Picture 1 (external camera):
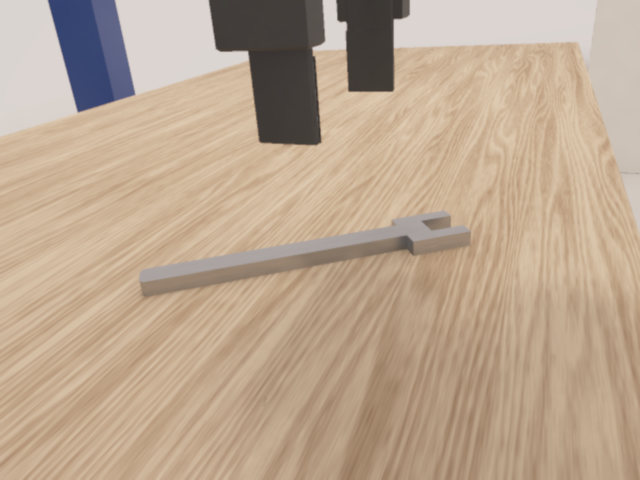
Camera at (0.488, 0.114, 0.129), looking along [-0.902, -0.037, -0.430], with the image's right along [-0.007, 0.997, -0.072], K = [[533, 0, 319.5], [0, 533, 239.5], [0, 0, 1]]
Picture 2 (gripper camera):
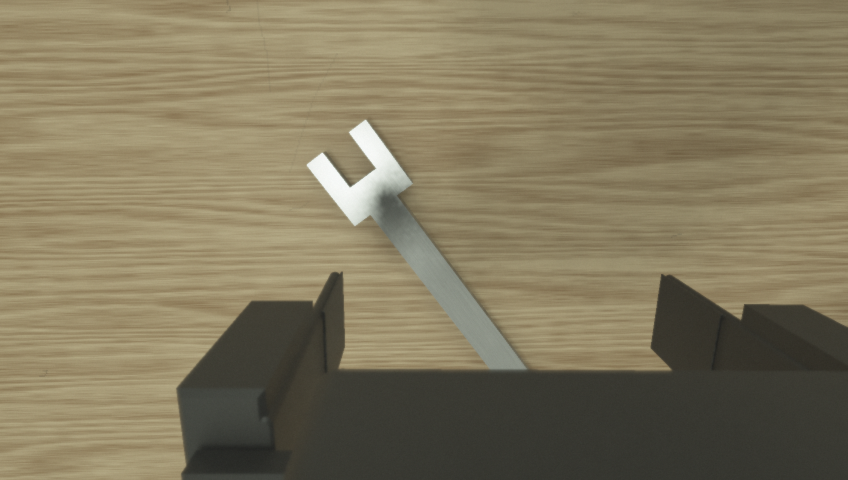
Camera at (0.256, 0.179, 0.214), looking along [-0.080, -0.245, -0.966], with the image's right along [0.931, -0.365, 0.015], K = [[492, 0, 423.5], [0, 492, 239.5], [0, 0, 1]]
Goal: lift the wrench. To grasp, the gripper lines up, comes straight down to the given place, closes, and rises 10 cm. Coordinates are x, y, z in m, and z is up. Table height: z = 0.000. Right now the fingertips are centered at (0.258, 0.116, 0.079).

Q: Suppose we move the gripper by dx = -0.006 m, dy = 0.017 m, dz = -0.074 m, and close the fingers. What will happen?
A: A finger hits the wrench on the way in.
